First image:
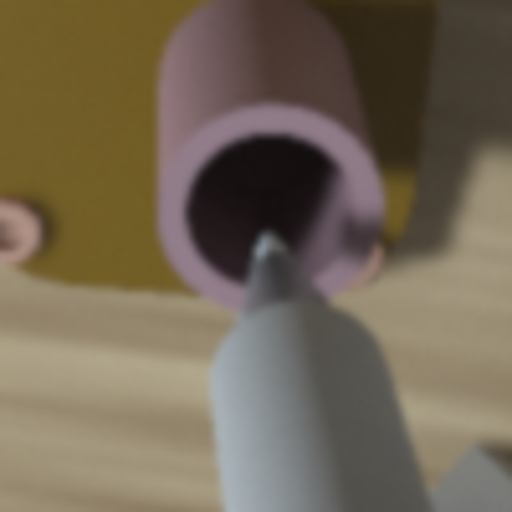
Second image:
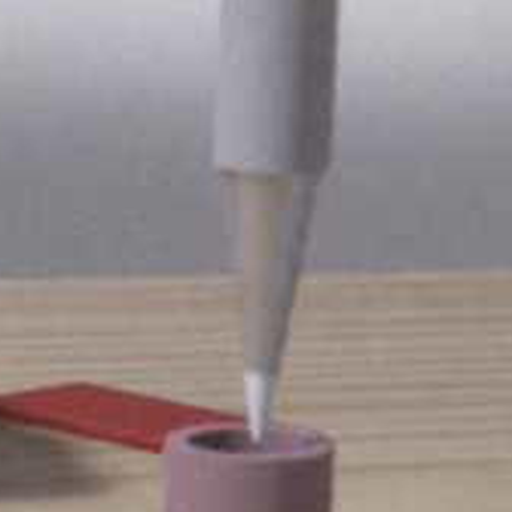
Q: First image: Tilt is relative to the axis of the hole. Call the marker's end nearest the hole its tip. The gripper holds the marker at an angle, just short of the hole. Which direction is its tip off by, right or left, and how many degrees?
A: Left, 2 degrees

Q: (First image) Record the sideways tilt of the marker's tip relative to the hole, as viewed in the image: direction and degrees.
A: Left, 2°

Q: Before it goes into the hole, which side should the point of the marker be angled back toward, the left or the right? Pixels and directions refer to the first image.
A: It should be angled back toward the right.

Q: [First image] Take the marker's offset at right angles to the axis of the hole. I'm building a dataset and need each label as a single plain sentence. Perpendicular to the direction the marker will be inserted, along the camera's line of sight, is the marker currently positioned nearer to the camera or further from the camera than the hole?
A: It is positioned further from the camera.
